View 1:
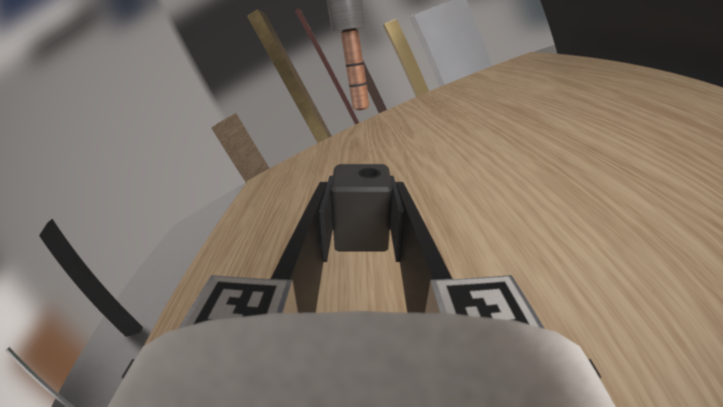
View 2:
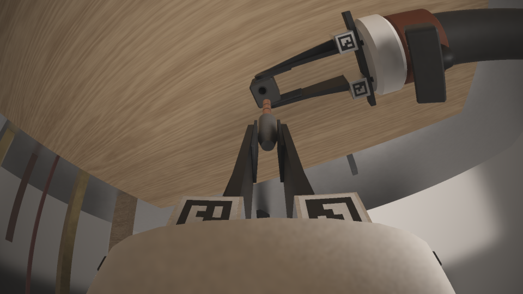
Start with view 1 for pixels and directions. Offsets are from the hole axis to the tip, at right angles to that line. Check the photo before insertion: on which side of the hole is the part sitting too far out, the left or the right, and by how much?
The left, 3 mm

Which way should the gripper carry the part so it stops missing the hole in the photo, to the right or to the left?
It should carry it to the right.

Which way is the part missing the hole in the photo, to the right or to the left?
It's missing it to the left.

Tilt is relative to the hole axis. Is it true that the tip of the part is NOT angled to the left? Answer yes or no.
yes

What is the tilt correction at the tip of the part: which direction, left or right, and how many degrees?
Left, 8.2°

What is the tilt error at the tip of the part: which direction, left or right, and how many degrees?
Right, 8.2°

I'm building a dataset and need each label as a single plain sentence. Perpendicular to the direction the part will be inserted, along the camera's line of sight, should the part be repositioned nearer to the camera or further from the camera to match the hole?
It should be repositioned further from the camera.

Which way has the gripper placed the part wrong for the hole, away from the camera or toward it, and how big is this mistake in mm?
Toward the camera, 3 mm.

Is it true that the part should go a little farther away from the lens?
Yes
